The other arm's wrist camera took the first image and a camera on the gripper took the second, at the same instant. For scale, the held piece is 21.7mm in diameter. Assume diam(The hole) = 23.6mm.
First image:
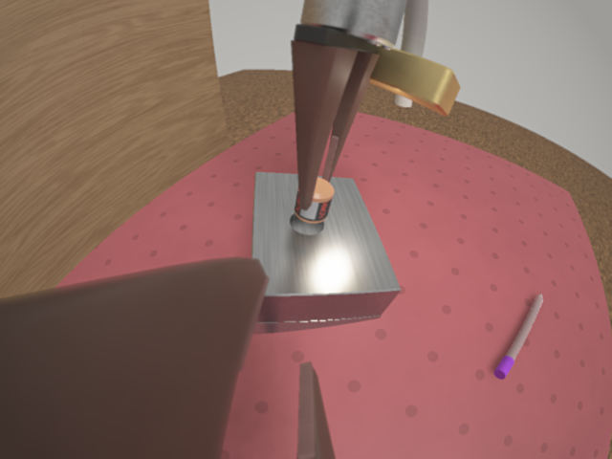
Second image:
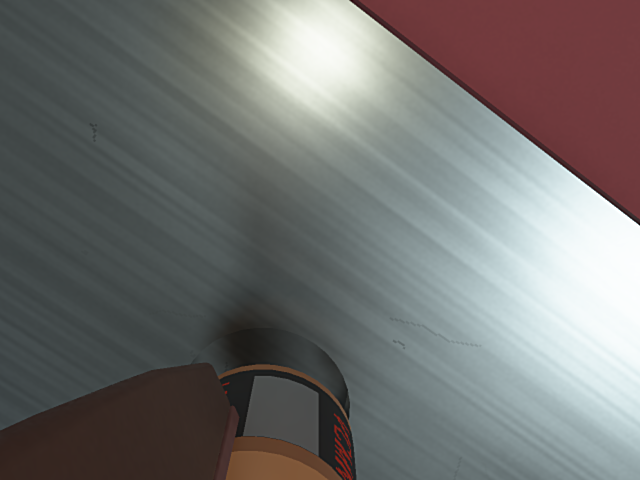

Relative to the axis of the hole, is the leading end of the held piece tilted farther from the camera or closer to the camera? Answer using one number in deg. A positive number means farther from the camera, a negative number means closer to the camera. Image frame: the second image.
-0.1
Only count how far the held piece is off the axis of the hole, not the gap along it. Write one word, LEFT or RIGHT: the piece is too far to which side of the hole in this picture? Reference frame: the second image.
RIGHT
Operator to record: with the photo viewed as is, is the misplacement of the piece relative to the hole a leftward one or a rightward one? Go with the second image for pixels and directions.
Rightward
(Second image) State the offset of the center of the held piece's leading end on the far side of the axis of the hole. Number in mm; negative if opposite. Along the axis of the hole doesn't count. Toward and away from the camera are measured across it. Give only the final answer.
-0.4
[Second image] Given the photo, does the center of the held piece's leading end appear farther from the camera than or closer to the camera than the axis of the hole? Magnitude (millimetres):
closer, 0.4 mm
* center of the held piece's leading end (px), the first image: [310, 213]
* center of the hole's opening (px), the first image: [307, 222]
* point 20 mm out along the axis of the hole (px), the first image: [312, 198]
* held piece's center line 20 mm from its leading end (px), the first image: [316, 188]
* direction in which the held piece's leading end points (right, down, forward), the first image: [-0.16, 0.71, 0.68]
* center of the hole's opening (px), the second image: [264, 408]
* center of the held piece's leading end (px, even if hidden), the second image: [266, 436]
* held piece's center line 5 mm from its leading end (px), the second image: [262, 459]
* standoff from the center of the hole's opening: 7.9 mm
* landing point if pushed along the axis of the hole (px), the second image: [270, 406]
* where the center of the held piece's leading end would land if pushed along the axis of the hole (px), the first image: [308, 222]
